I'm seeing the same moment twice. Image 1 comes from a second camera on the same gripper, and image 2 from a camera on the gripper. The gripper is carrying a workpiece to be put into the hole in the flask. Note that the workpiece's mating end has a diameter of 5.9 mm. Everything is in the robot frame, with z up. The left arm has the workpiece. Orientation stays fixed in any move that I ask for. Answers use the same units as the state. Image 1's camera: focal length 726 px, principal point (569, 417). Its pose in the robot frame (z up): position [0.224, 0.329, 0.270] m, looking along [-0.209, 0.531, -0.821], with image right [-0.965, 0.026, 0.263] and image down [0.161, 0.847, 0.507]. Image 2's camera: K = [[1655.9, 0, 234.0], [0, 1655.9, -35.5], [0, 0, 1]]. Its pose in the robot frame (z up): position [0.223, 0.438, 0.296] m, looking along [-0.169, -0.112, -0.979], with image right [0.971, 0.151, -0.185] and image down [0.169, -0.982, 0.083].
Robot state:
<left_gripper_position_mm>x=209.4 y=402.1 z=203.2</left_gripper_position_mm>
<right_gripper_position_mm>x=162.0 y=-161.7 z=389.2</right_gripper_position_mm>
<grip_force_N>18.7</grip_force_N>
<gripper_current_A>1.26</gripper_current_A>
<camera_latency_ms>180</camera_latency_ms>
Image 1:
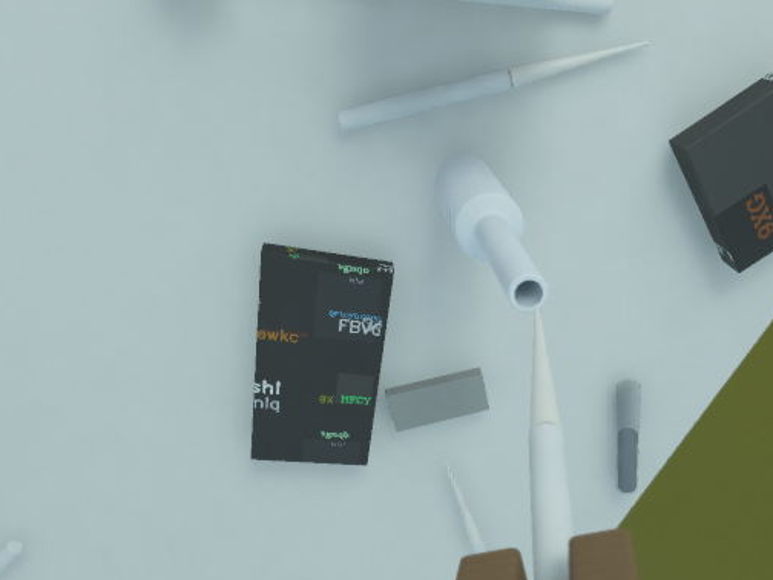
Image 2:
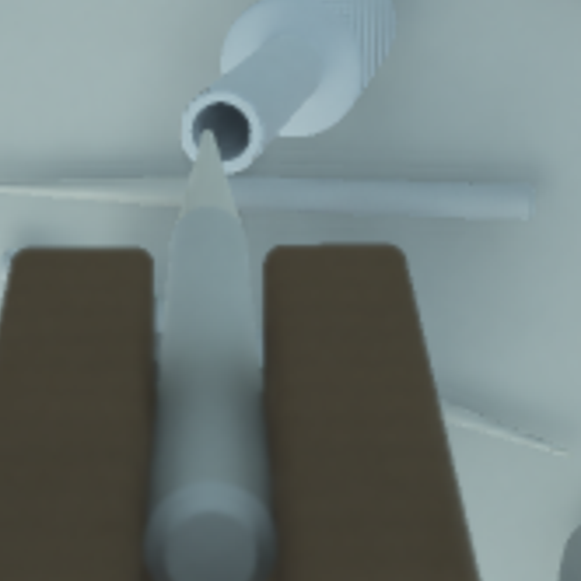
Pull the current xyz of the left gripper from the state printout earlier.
x=209.4 y=402.1 z=203.2
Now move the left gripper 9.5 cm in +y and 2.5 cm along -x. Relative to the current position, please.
x=-25.0 y=95.0 z=0.0
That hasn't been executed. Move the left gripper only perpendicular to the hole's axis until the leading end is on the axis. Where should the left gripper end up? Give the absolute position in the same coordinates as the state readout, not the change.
x=209.6 y=401.0 z=203.2
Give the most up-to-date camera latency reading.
180 ms
